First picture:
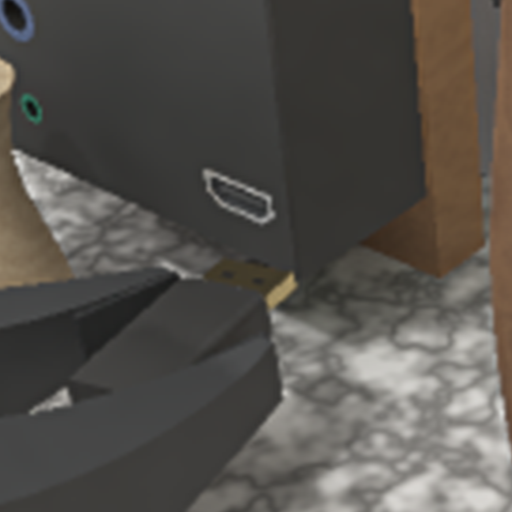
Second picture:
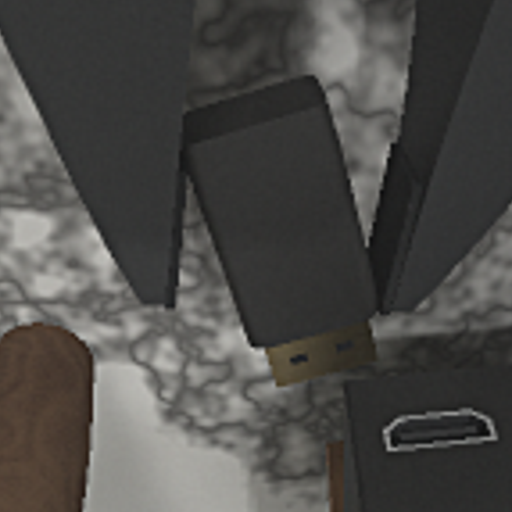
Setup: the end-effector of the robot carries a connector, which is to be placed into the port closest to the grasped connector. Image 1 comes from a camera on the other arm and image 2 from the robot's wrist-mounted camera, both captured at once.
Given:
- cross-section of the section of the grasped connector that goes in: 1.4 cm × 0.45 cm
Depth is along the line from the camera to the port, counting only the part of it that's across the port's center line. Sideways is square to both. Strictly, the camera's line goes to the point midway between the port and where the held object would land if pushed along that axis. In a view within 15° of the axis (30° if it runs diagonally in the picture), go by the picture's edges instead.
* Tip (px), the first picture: (260, 276)
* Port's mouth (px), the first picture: (239, 198)
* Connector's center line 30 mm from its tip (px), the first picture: (149, 379)
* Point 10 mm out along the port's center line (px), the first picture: (197, 224)
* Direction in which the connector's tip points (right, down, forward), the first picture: [0.51, -0.48, 0.72]
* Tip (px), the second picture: (325, 364)
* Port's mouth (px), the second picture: (438, 429)
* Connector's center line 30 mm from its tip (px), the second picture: (270, 177)
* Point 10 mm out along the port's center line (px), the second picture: (443, 378)
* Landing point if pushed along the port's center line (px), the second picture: (327, 423)
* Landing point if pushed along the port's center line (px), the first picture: (308, 244)

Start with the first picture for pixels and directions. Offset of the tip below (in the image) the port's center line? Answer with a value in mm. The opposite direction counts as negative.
13

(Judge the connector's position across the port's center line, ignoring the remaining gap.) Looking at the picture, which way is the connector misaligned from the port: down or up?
Down

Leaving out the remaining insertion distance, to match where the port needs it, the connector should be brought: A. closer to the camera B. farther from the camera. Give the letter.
B

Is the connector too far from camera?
No

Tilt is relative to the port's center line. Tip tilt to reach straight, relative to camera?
7° toward the camera.

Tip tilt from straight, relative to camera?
7° away from the camera.

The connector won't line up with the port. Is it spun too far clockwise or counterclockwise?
It's spun 5° too far counterclockwise.

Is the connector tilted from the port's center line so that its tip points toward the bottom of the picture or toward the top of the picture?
Up

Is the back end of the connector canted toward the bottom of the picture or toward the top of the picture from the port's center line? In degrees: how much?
Down, 7°
